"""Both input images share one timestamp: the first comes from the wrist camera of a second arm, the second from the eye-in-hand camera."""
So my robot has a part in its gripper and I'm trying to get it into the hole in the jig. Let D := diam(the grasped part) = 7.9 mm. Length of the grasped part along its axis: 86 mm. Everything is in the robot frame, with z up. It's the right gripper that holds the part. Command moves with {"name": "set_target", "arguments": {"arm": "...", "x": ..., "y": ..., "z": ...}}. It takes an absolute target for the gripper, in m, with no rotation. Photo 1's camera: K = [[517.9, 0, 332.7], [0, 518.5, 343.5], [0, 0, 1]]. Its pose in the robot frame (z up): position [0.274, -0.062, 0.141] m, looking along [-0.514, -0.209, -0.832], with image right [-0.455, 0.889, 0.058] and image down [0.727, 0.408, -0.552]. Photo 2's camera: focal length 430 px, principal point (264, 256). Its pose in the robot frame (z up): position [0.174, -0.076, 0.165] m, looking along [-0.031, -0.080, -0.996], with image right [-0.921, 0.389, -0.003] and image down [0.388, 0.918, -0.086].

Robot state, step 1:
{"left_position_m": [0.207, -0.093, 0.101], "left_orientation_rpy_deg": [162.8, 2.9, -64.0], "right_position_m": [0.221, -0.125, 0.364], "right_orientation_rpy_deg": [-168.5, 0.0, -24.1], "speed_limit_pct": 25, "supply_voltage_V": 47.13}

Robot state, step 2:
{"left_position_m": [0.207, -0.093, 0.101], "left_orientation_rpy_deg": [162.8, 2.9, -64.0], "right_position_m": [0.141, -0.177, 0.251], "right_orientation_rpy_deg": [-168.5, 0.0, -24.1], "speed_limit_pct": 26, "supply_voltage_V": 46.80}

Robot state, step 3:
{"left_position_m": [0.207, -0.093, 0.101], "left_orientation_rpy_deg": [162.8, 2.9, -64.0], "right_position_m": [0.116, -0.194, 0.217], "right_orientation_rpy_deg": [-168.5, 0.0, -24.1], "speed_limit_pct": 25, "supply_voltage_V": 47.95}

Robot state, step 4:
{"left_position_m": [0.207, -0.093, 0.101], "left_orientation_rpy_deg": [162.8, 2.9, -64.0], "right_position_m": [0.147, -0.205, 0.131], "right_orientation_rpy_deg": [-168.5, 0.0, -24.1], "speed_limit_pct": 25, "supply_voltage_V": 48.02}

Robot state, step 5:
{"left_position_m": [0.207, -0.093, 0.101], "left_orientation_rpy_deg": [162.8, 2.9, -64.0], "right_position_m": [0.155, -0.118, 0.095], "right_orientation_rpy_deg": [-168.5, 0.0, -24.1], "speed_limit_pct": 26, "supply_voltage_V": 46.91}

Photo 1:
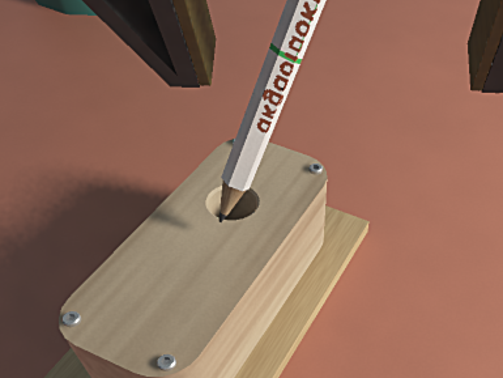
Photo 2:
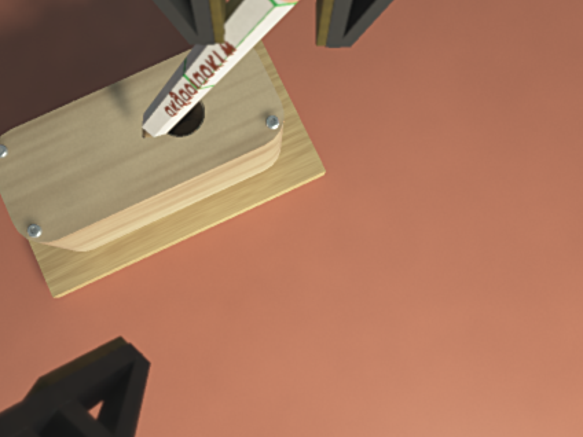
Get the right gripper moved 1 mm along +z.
{"name": "set_target", "arguments": {"arm": "right", "x": 0.155, "y": -0.118, "z": 0.096}}
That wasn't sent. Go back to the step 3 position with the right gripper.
{"name": "set_target", "arguments": {"arm": "right", "x": 0.116, "y": -0.194, "z": 0.217}}
